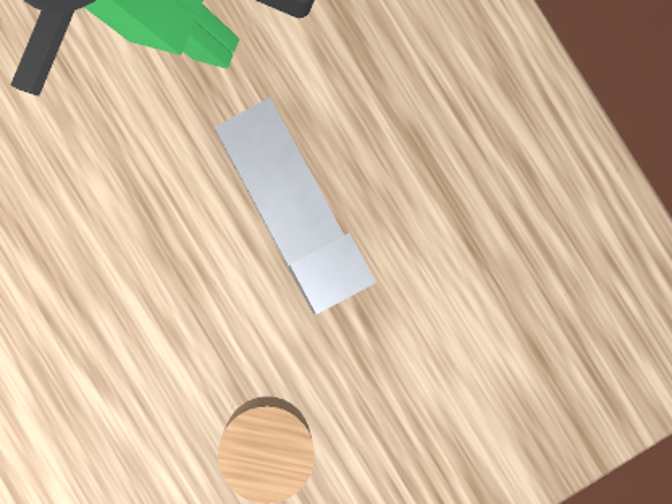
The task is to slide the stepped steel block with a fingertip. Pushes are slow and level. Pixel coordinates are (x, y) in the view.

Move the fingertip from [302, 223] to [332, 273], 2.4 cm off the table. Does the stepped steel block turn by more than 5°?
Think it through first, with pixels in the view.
In the view, it goes mostly down.
The center of mass is at [305, 229].
The push's line passes through the center of mass.
Pushing down, through the center of mass, slides it with almost no turn.
Answer: No.
